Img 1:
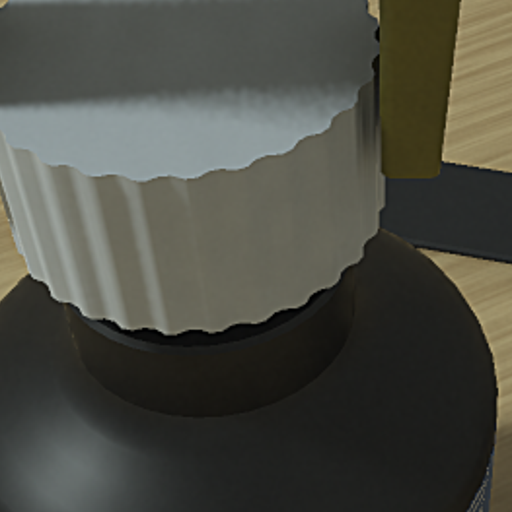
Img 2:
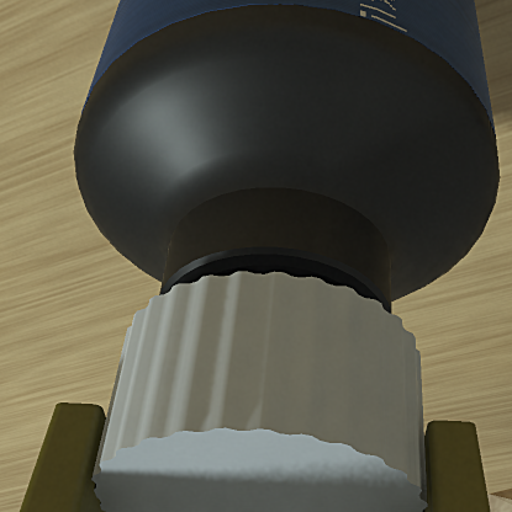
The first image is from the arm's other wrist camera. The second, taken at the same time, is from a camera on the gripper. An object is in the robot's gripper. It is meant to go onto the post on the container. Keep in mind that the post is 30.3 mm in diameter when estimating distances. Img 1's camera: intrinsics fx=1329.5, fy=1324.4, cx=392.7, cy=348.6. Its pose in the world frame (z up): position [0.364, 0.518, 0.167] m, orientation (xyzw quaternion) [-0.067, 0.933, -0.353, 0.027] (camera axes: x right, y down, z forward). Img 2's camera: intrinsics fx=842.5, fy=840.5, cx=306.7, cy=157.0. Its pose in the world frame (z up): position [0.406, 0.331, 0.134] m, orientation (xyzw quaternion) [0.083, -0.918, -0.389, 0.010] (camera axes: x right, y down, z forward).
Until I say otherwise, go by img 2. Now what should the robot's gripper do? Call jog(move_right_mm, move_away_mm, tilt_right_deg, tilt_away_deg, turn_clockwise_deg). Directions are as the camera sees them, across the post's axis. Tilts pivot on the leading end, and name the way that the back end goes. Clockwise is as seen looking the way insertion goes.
jog(-0.2, 0.3, 0, 0, 0)

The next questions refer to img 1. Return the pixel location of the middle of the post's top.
(204, 240)

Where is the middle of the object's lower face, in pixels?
(200, 198)

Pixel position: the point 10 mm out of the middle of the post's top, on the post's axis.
(192, 165)

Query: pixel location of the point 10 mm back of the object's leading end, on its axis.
(187, 118)

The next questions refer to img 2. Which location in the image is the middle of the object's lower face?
(272, 359)

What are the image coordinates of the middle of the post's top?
(274, 323)

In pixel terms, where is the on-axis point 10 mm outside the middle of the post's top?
(268, 393)

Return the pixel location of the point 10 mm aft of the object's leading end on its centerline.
(265, 435)

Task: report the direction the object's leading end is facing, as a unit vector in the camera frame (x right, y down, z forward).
[0.05, -0.71, 0.70]

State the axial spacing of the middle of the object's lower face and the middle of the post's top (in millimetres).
5.5

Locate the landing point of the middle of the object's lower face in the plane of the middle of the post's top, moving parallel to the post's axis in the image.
(275, 321)

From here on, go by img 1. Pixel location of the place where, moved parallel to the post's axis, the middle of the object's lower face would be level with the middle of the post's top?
(206, 238)

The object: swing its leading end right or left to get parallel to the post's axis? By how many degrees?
0 degrees
